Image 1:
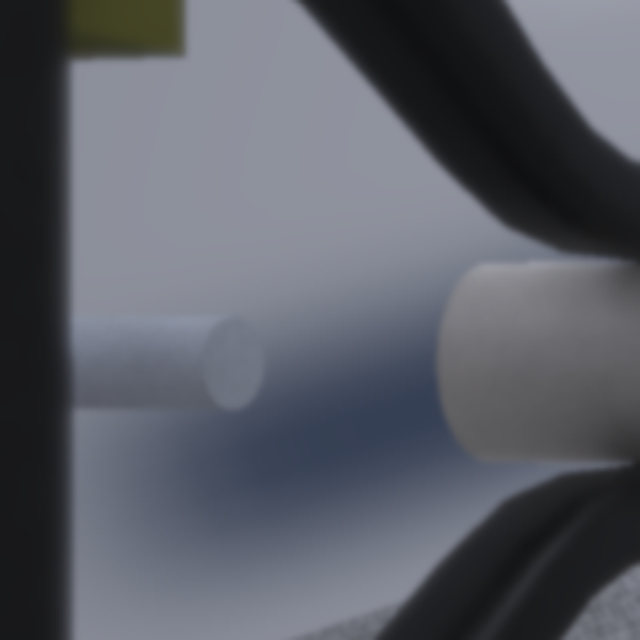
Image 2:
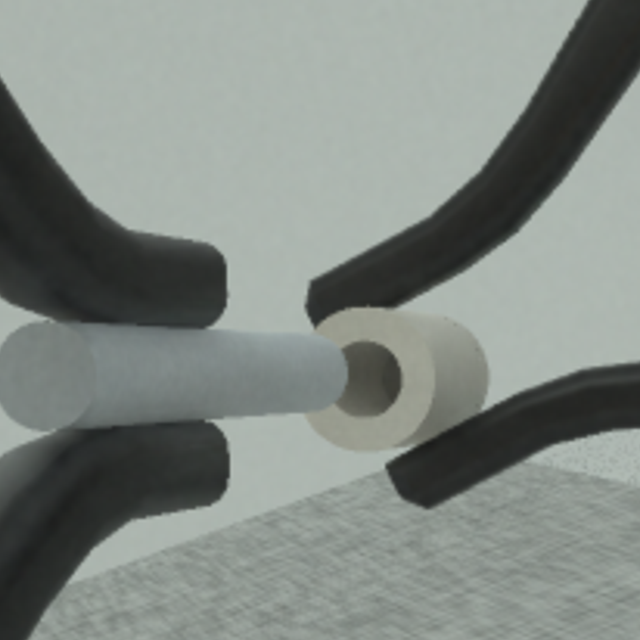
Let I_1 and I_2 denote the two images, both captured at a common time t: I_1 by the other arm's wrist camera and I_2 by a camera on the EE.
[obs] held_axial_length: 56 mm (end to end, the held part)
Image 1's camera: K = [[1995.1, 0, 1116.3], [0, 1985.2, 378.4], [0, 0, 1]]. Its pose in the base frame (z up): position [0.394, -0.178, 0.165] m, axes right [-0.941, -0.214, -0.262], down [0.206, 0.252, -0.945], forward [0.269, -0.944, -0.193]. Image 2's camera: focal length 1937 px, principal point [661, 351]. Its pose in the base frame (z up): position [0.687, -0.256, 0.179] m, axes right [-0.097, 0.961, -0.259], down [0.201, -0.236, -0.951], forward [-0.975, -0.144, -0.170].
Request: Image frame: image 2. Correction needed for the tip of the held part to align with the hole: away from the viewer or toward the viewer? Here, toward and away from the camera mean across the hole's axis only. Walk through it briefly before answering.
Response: Image 2: tip at [309, 372], hole at [364, 379]
Image 1: tip at [233, 362], hole at [492, 363]
Let g be the gap along the axis, d the offset away from image 2's camera, and s the offset downward in image 2
s ≈ -0.8 mm
In image 2 it looks 5.3 mm out along the axis: 0.3 g + 0.95 d + 0.01 s = 5.3
In image 1 it looks 20.2 mm out along the axis: 0.86 g - 0.45 d - 0.23 s = 20.2
Solving: g = 22.5 mm, d = -1.5 mm
=> Away

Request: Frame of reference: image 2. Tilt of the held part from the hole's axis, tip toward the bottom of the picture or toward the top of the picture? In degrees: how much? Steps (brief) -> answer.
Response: Tip at [309, 372]
50 mm back along its center line: [82, 375]
If it were straight, that would be at [82, 375]
The difference has a component of 0.0 px toward the top of the picture
At about 13.78 px/mm, that's 0.0 / 13.78 = 0.0 mm
Its rear end leans asin(0.0 / 50) = 0° that way
=> 0°

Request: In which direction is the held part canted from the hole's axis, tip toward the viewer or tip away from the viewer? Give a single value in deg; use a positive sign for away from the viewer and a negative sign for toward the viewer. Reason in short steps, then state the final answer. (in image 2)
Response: If it were straight, the held part would be seen about 19° from end-on
It's seen about 19° from end-on
Its rear end leans 19 - 19 = 0°
=> 0
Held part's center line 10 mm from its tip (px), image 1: [127, 362]
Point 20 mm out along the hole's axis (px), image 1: [272, 363]
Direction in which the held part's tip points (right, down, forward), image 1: [0.98, 0.00, -0.22]
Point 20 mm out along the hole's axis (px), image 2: [303, 380]
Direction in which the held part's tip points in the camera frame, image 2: [0.15, 0.01, 0.99]
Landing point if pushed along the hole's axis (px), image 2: [377, 372]
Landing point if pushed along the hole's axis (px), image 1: [481, 362]

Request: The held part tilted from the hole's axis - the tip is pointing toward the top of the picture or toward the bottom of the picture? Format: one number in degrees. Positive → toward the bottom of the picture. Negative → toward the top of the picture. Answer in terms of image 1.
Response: 0
